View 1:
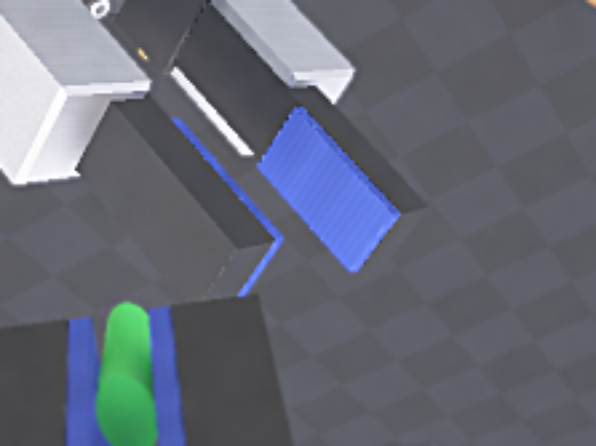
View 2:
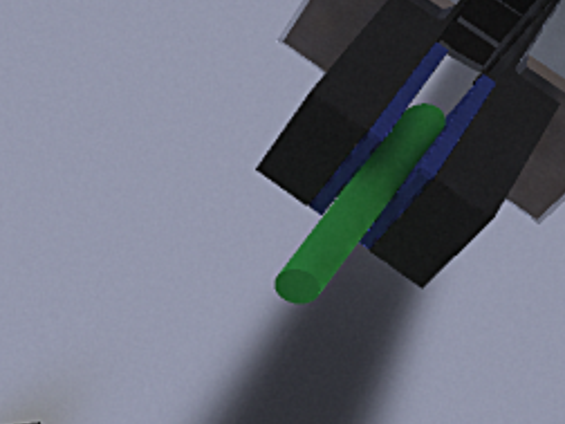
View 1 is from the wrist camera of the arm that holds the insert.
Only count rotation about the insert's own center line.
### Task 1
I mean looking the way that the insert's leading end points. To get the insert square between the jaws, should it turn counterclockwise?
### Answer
No
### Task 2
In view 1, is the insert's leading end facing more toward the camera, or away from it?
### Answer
Away
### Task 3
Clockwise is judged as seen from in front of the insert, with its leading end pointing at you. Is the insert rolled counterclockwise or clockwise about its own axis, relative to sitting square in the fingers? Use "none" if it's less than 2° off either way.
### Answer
Clockwise
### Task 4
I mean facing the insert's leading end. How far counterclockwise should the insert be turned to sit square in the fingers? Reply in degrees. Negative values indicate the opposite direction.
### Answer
11
